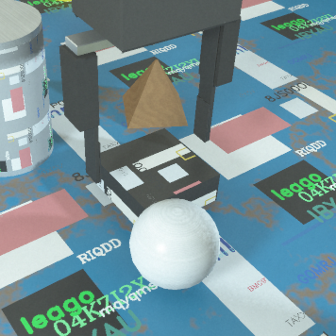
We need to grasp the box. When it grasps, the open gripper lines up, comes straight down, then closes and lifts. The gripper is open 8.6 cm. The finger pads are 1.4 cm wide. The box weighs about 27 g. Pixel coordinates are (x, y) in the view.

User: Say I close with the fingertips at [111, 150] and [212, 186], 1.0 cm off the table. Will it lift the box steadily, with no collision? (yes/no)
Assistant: no
